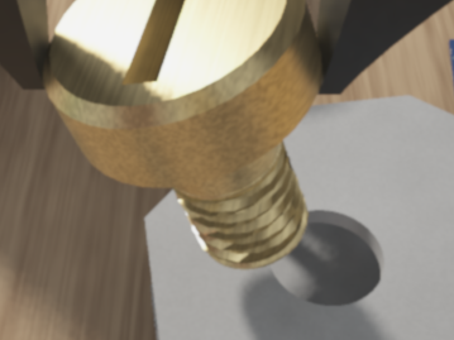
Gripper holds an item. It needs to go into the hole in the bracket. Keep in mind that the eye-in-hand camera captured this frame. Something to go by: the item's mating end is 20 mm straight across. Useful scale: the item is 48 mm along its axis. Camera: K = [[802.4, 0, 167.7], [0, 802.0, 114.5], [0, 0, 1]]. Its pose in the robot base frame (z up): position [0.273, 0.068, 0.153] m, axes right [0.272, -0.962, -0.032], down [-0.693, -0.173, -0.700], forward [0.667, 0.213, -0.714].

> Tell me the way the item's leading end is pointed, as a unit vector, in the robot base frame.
[0.05, -0.29, -0.96]
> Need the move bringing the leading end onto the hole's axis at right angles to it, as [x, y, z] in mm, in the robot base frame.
[4.3, -13.2, 0.0]
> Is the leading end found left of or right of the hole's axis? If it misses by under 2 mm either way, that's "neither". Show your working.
Leading end at (253, 224), hole at (325, 255)
Gap along the axis ≈ 10.7 mm
Pushed straight in, it lands at (251, 259)
Its miss has a component of 73.5 px left
Scale that way ≈ 5.48 px/mm
Offset = 73.5 / 5.48 = 13.4 mm
So: left
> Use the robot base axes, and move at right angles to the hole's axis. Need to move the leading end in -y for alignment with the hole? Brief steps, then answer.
Move right ≈ 13.4 mm, along [0.06, -1.00, 0.00]
Move away from the camera ≈ 3.5 mm, along [1.00, 0.06, 0.00]
y: 13.4 × -1.0 + 3.5 × 0.06 = -13.2 mm
So: yes
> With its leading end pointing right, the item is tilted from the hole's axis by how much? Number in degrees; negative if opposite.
17
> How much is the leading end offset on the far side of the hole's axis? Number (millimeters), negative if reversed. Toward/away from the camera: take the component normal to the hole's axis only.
-3.5
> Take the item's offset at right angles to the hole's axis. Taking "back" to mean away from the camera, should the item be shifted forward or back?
back
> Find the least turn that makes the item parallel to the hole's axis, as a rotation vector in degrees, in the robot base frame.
[17, 3, 0]
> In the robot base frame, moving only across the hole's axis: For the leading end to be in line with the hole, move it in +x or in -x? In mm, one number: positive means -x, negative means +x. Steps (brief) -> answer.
Move right ≈ 13.4 mm, along [0.06, -1.00, 0.00]
Move away from the camera ≈ 3.5 mm, along [1.00, 0.06, 0.00]
x: 13.4 × 0.06 + 3.5 × 1.0 = 4.3 mm
So: -4.3
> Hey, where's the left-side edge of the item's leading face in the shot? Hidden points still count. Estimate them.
(205, 226)
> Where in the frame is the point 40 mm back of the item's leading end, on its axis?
(182, 59)
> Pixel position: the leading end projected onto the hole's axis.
(332, 220)
